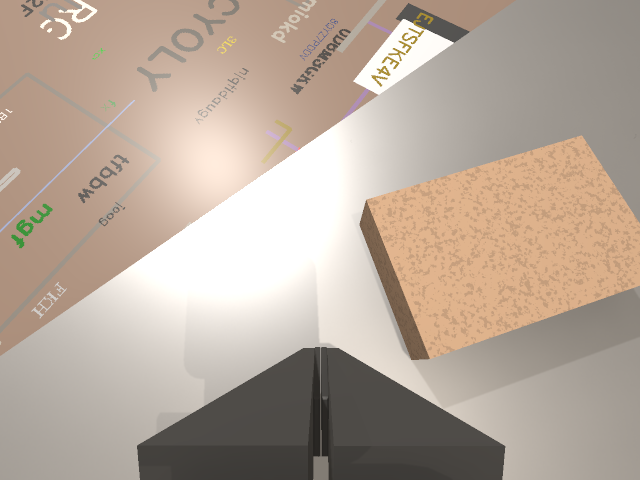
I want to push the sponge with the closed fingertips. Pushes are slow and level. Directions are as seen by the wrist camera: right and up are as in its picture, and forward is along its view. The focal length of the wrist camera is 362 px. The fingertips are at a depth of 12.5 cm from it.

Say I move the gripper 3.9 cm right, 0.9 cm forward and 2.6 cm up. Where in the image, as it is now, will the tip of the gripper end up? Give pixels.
(426, 292)

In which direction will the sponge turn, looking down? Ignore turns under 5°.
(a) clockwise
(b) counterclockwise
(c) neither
c
